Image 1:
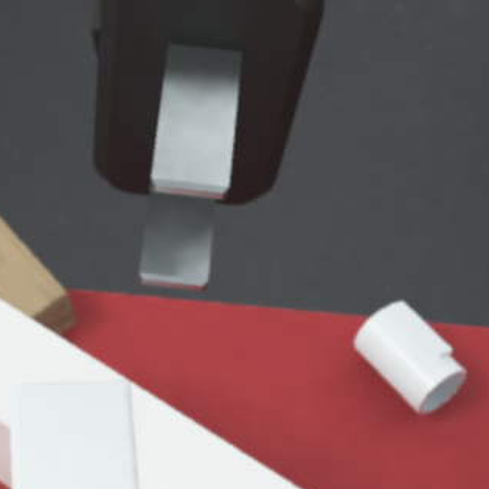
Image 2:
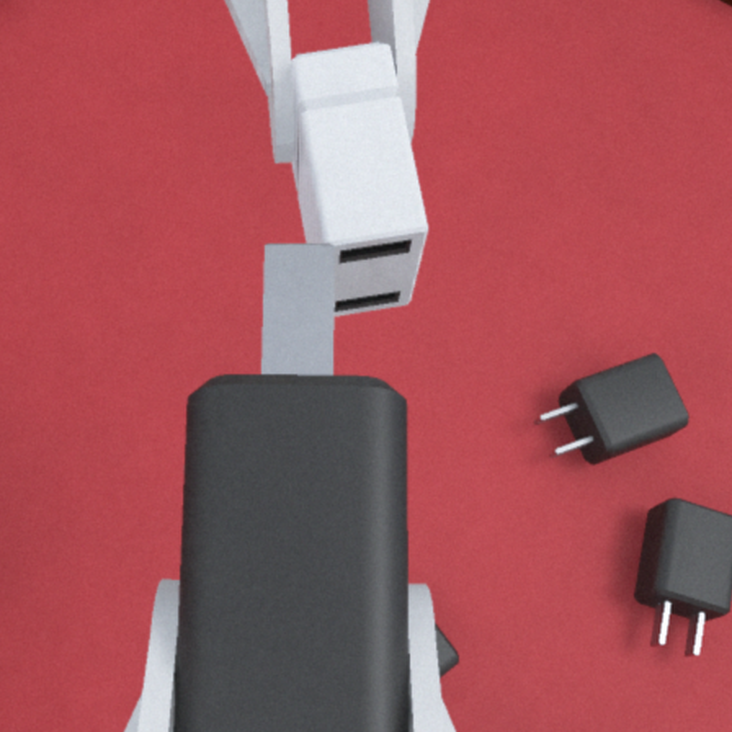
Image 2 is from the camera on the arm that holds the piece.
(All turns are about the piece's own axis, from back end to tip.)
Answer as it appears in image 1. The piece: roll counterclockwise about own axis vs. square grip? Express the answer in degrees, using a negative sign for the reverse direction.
0.0
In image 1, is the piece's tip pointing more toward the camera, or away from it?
toward
